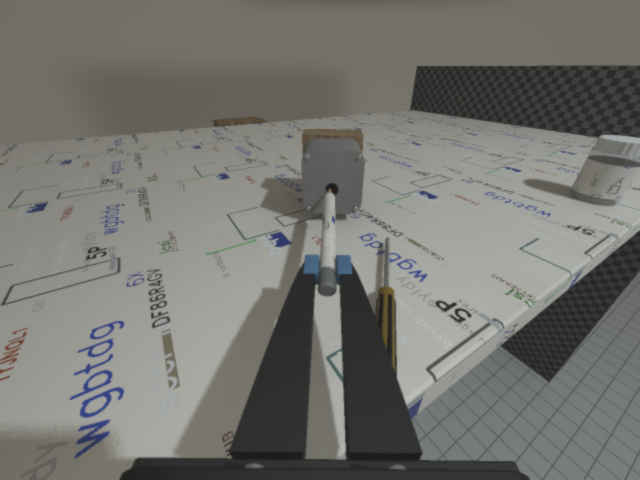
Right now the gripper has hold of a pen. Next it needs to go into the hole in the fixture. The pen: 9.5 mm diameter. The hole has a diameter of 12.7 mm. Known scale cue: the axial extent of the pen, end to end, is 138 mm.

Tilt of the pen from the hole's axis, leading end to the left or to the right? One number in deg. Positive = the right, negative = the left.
1
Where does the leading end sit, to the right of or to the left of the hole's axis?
left
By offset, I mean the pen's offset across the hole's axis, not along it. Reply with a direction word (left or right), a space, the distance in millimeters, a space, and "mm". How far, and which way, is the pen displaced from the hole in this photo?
left 2 mm
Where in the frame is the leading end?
x=329, y=189
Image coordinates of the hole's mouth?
x=331, y=189
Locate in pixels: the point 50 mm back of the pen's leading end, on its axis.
x=329, y=212
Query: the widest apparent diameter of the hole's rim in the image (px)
14 px
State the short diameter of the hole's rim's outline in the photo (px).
13 px
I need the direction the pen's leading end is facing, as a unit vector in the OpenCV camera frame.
[0.02, -0.53, 0.84]
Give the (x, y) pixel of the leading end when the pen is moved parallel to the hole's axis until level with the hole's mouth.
x=329, y=189
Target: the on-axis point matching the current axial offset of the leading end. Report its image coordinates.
x=331, y=189
